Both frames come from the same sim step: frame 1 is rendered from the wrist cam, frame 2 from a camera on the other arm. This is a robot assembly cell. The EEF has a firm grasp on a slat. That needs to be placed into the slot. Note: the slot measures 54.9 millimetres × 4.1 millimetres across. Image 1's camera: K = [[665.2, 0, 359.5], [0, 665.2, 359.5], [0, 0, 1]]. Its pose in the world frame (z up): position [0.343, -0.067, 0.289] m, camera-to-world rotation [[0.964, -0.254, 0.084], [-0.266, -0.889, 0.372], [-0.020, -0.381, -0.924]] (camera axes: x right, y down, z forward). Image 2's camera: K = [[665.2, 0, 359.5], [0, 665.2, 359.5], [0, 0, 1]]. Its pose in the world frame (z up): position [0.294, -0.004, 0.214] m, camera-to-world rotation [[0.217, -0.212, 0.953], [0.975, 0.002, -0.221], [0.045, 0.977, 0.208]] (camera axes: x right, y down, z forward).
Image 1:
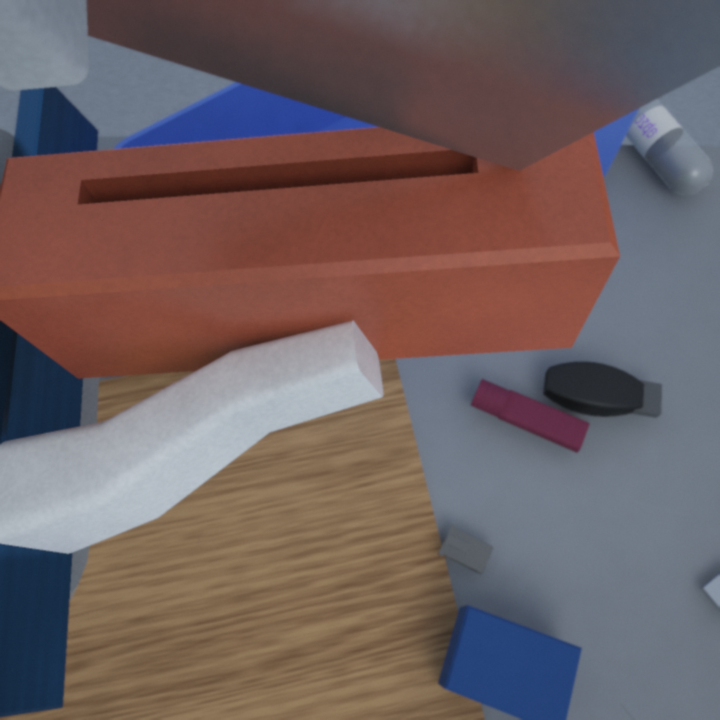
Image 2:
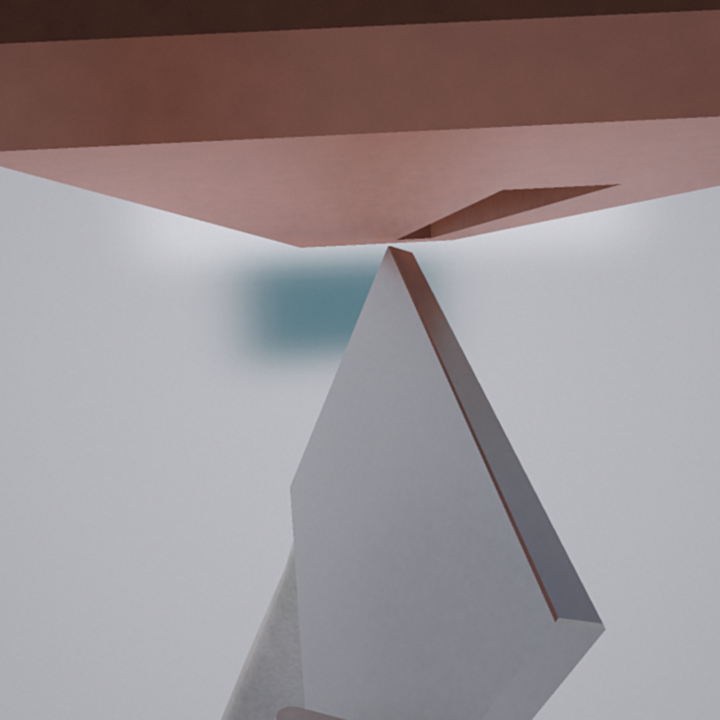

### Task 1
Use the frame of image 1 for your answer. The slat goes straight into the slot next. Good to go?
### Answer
No. Swing the slat's tail end 15° left and 27° to the far side, pivoting on its leading end. Roll it 11° counterclockwise, as seen from its tail end. Shift the slat 8.6 mm left. Then slide it straight in.
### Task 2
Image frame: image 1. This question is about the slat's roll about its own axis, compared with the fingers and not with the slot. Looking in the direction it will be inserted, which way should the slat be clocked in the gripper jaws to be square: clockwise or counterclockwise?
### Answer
Counterclockwise
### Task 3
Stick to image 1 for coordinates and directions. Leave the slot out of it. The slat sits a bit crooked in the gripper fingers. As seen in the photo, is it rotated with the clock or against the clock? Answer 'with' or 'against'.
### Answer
with
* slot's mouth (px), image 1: (274, 176)
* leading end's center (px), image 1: (323, 95)
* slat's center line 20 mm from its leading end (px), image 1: (374, 13)
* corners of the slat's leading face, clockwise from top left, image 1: (89, 4), (523, 146), (518, 171), (82, 34)
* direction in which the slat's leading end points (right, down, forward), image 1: [-0.28, -0.01, 0.96]
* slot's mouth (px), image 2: (447, 227)
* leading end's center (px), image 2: (457, 365)
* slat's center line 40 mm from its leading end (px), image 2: (317, 640)
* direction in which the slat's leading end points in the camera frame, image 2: [0.35, -0.82, -0.46]
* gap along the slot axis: 11.9 mm
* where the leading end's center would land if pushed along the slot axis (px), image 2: (453, 231)
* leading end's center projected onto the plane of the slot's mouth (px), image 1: (335, 160)
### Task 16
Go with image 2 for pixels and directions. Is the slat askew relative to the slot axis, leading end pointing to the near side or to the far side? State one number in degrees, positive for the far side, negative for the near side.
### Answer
-18
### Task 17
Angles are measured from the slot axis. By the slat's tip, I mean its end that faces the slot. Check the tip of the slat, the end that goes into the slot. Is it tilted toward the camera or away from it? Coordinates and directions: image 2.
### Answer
Toward the camera
